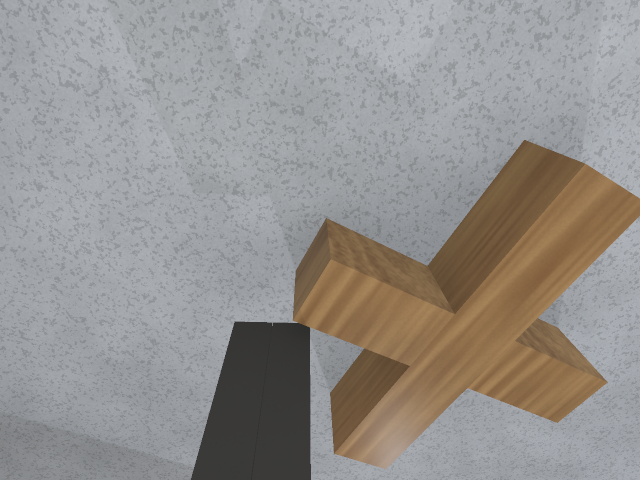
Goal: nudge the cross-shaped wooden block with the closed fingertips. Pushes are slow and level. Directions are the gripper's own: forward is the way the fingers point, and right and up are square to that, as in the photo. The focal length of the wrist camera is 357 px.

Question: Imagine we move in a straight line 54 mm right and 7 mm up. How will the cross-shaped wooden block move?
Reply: It slides, and turns clockwise by about 20° (seen from above).
